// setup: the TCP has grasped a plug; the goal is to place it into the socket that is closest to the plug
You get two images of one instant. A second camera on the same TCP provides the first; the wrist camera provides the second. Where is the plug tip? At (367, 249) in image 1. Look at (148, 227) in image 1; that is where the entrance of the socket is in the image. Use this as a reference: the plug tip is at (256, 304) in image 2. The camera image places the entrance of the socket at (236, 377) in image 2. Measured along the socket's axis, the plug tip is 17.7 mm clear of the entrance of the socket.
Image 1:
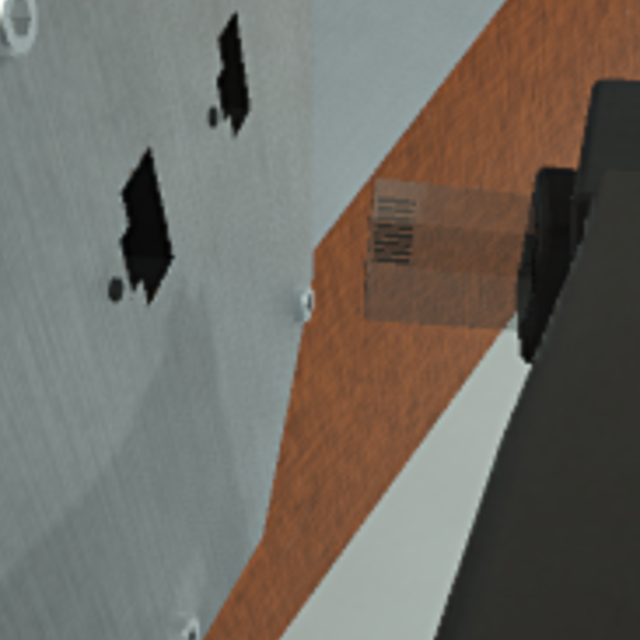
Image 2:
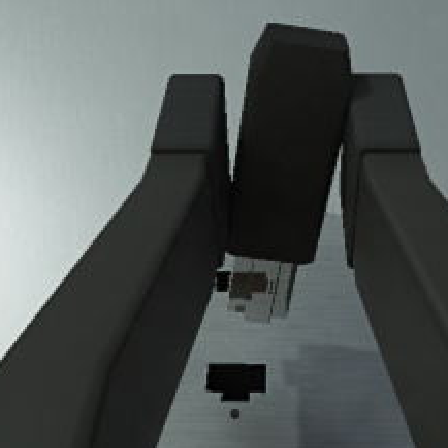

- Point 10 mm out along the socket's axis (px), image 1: (267, 235)
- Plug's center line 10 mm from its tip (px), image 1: (476, 259)
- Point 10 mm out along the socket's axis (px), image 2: (237, 345)
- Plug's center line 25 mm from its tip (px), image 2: (277, 196)
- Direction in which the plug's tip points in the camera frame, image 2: [-0.16, 0.87, 0.47]
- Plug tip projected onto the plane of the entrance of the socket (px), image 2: (254, 363)
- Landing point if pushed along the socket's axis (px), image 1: (169, 235)

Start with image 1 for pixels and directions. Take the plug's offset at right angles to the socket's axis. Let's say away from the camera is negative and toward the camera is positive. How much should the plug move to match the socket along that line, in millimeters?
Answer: +5.2 mm

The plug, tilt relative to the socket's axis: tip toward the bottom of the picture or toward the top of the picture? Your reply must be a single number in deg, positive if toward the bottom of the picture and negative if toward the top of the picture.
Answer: -1

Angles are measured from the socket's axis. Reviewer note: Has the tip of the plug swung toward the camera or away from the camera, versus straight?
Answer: The tip has swung 10° toward the camera.

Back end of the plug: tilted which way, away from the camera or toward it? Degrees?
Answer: Away from the camera, 10°

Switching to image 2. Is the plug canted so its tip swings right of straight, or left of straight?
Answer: Left

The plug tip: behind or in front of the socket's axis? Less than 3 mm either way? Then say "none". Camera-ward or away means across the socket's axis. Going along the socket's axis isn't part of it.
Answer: Behind

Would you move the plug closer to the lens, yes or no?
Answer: Yes
